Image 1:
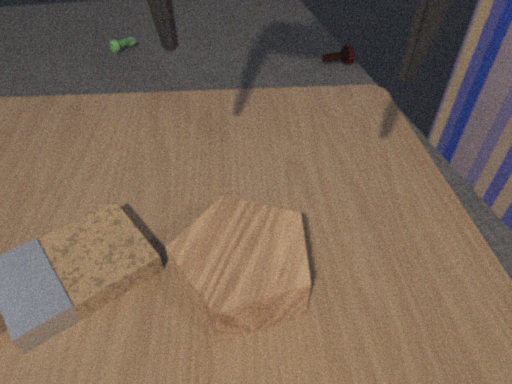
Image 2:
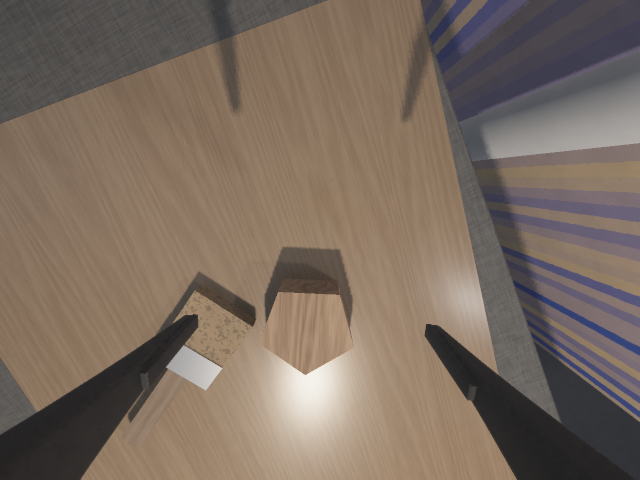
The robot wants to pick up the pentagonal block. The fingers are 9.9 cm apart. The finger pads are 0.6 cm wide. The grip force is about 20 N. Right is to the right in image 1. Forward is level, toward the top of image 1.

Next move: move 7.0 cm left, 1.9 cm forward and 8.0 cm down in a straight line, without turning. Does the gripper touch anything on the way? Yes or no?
No
